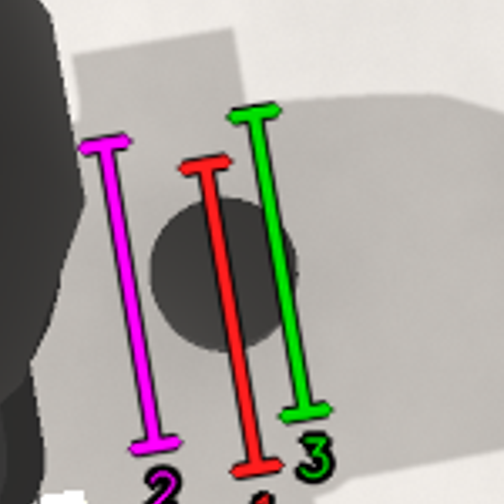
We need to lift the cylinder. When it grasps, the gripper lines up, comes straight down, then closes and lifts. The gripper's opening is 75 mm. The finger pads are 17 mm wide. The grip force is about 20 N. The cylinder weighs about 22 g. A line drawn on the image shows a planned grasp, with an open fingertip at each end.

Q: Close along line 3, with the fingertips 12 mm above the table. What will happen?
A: It's held firmly, and lifts cleanly.
